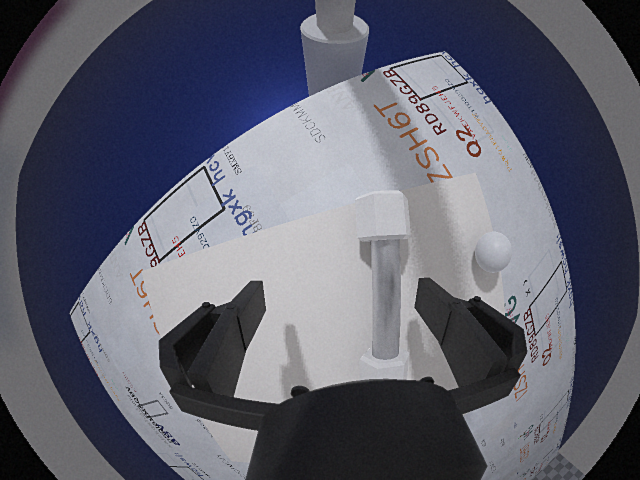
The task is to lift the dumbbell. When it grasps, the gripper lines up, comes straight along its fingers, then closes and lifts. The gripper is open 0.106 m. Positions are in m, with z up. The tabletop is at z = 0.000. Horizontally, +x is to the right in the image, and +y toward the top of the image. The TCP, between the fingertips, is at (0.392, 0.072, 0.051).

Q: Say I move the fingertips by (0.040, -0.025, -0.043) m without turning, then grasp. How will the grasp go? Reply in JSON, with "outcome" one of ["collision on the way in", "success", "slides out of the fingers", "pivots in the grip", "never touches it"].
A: {"outcome": "success"}
